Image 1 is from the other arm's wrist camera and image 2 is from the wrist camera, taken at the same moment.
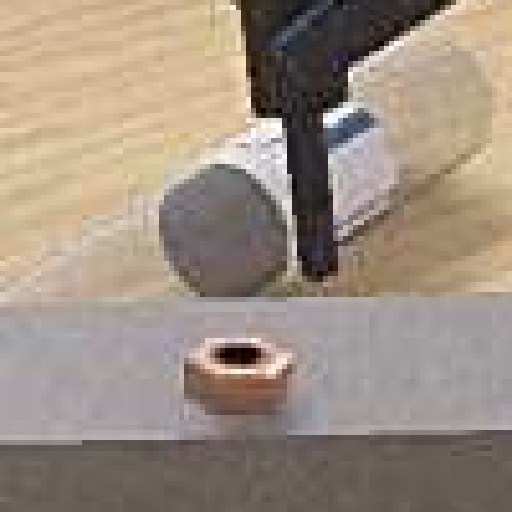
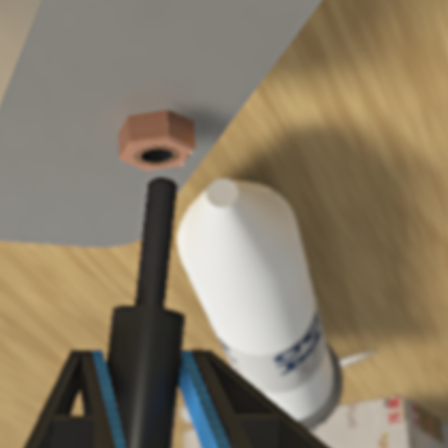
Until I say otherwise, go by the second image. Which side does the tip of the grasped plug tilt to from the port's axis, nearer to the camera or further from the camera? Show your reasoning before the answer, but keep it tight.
If it were straight, the grasped plug would be seen about 65° from end-on
It's seen about 72° from end-on
Its tail end leans 72 - 65 = 7° further from the camera, so its tip points nearer to the camera
=> Nearer
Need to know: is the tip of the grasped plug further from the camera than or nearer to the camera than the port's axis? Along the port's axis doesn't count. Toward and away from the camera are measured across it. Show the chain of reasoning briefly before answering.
The second image: tip at [163, 180], port at [156, 155]
The first image: tip at [320, 276], port at [238, 355]
Let g be the gap along the axis, d the offset away from the second image's camera, and s the offset to the right in the second image
s ≈ 0.7 mm
In the second image it looks 3.3 mm out along the axis: 0.9 g + 0.44 d = 3.3
In the first image it looks 7.6 mm across the axis (right is positive): -0.89 d + 0.45 s = 7.6
Solving: g = 7.7 mm, d = -8.2 mm
=> Nearer
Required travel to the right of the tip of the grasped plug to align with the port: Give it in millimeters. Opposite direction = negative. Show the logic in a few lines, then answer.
Tip at [163, 180], port at [156, 155]
Gap along the axis ≈ 7.7 mm
Pushed straight in, it lands at [161, 128]
Its miss has a component of 5.2 px to the right
Scale that way ≈ 7.4 px/mm
Offset = 5.2 / 7.4 = 0.7 mm
=> -0.7
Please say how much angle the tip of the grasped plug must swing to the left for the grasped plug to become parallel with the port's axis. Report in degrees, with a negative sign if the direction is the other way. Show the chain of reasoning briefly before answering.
Tip at [163, 180]
30 mm back along its center line: [138, 404]
If it were straight, that would be at [172, 398]
The difference has a component of 34.1 px to the left
At about 7.92 px/mm, that's 34.1 / 7.92 = 4.3 mm
Its tail end leans asin(4.3 / 30) = 8° that way, so its tip points to the right
=> 8
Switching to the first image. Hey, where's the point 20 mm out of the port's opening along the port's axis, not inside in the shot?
[250, 170]
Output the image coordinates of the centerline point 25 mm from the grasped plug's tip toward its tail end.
[292, 34]
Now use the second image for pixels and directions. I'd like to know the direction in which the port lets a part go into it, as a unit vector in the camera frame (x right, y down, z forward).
[0.00, -0.96, 0.29]
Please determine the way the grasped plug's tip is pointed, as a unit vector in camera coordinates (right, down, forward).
[0.12, -0.98, 0.15]
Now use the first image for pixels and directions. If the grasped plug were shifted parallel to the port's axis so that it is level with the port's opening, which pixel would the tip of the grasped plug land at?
[315, 345]
